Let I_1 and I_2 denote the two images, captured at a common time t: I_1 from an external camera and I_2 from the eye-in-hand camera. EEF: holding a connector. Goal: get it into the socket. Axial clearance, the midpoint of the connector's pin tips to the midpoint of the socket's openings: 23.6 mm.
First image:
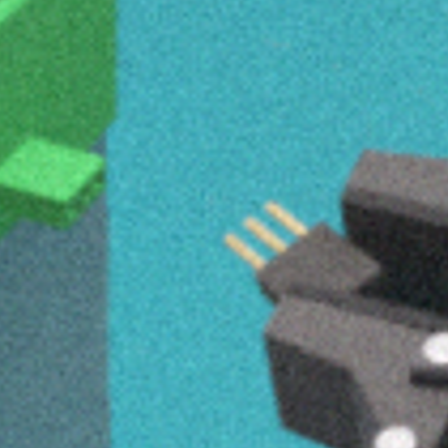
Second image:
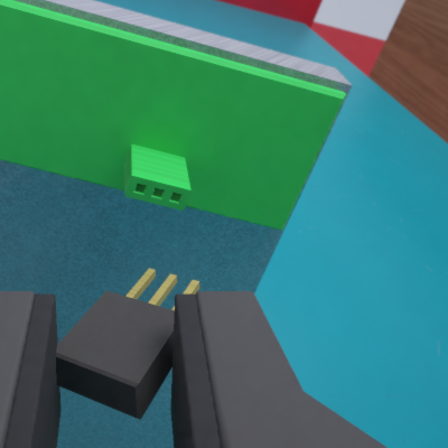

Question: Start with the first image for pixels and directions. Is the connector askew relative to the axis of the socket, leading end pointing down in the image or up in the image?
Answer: Up
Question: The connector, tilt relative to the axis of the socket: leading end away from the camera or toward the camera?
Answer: Away
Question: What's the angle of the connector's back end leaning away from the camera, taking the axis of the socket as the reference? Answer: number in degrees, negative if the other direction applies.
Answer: -24
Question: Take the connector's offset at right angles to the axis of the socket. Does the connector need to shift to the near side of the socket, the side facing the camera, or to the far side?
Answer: far
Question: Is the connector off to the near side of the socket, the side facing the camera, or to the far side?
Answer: near
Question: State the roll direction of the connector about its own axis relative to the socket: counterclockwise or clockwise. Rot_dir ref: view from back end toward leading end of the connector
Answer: Counterclockwise
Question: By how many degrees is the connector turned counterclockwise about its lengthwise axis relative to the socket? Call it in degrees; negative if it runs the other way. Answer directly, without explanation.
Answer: 22
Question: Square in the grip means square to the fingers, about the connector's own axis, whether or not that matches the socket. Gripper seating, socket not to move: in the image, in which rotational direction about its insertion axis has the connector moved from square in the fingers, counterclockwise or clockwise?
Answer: Counterclockwise
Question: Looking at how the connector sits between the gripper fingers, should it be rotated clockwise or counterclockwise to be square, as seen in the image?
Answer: Clockwise
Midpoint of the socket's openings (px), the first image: (86, 194)
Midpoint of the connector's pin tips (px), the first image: (249, 223)
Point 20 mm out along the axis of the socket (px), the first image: (222, 231)
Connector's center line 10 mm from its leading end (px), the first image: (294, 260)
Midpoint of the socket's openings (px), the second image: (158, 193)
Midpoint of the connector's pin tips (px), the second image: (173, 277)
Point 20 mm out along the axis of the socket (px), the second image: (165, 270)
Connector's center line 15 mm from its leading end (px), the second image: (124, 343)
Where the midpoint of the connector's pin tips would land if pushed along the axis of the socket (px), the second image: (163, 185)
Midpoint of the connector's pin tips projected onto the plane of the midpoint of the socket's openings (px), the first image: (87, 180)
